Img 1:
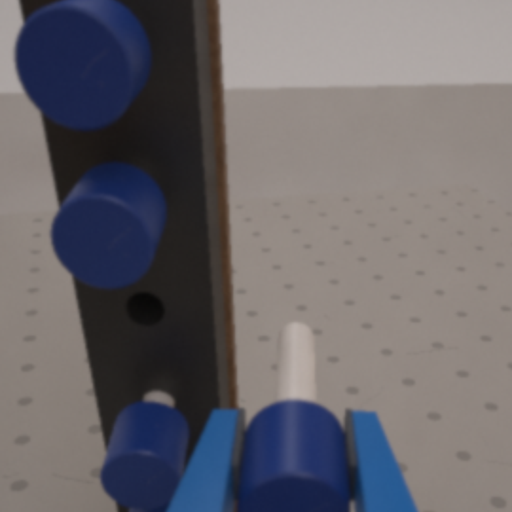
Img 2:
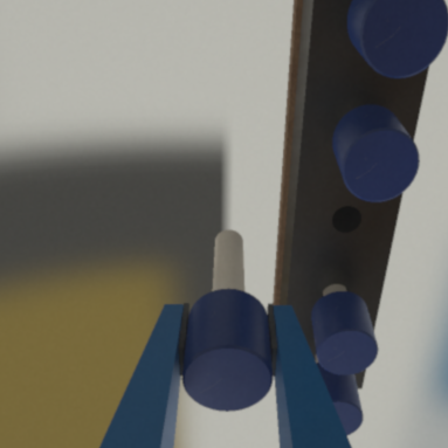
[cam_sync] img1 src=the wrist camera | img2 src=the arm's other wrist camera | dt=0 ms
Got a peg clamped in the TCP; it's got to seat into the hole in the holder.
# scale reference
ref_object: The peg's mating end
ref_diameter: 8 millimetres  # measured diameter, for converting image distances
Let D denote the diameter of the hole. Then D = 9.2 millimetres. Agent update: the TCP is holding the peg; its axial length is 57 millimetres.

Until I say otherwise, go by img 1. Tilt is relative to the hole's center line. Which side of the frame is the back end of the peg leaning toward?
Left
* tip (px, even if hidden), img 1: [296, 337]
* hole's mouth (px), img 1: [145, 309]
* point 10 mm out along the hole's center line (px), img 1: [138, 329]
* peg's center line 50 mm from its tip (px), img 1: [294, 485]
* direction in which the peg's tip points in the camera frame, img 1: [-0.04, -0.57, 0.82]
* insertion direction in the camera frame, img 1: [-0.08, -0.57, 0.82]
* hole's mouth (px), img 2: [346, 219]
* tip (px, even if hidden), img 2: [229, 241]
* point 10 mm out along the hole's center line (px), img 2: [351, 234]
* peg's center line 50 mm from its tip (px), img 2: [228, 356]
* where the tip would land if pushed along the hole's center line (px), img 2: [231, 217]
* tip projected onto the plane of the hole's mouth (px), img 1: [293, 306]

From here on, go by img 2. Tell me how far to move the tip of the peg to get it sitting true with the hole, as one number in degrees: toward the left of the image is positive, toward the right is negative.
-2°

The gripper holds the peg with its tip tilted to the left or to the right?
The tip is tilted to the left.
